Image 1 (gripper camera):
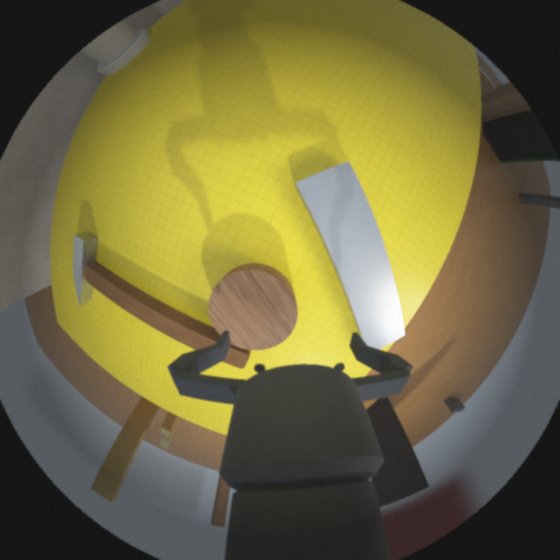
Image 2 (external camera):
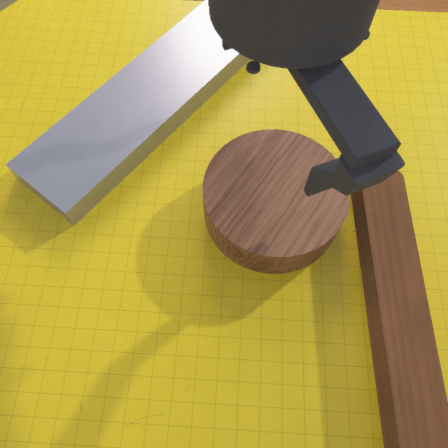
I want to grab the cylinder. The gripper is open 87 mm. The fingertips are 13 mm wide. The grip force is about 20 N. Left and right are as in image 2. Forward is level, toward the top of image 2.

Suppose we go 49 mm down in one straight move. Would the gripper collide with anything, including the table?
Yes
